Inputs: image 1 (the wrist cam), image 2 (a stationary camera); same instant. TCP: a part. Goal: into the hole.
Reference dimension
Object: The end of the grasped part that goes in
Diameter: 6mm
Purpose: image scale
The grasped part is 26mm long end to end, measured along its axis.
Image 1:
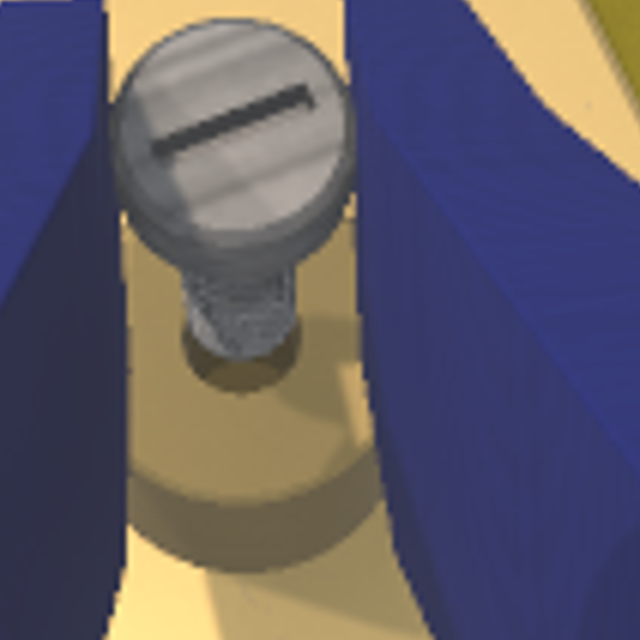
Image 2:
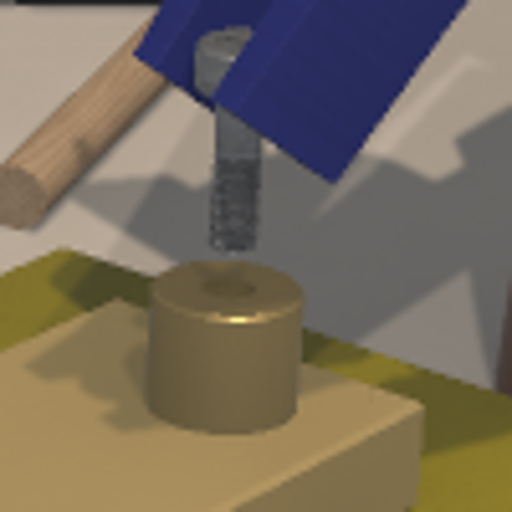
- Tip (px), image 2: [232, 245]
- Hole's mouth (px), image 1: [241, 336]
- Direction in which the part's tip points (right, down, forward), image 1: [-0.03, 0.38, 0.92]
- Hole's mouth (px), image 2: [228, 288]
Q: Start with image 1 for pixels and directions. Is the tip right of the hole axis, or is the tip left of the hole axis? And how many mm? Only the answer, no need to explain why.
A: 0.0 mm
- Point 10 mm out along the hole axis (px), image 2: [232, 211]
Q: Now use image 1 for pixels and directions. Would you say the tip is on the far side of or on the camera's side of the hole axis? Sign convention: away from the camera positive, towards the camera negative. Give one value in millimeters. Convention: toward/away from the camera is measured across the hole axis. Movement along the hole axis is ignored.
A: -0.3
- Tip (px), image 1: [240, 308]
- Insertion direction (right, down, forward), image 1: [-0.03, 0.38, 0.92]
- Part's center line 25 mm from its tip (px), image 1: [233, 132]
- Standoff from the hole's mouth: 5.5 mm
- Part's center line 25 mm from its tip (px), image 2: [244, 49]
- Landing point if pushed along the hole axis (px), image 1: [242, 341]
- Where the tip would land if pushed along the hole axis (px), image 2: [229, 287]
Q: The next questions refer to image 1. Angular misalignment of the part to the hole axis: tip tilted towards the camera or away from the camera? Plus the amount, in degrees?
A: 0°
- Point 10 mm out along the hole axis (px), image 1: [238, 275]
